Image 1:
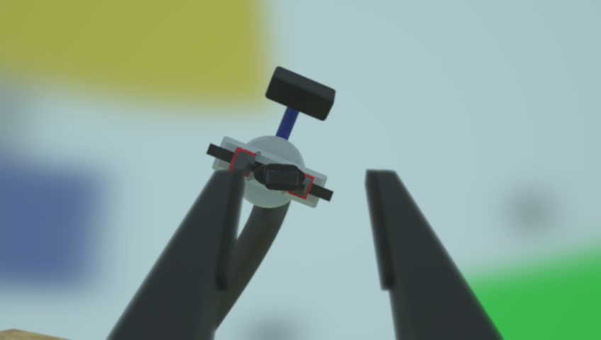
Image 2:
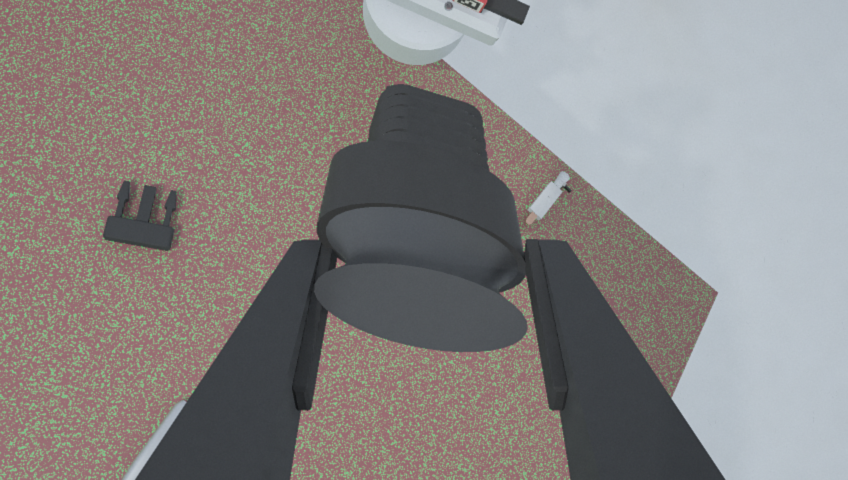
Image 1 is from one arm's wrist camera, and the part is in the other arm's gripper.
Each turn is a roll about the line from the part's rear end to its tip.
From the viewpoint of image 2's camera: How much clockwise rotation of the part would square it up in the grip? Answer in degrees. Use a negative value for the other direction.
-18.2
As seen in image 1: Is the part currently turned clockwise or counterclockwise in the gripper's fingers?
Counterclockwise
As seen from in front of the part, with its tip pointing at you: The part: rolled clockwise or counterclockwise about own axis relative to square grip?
Counterclockwise
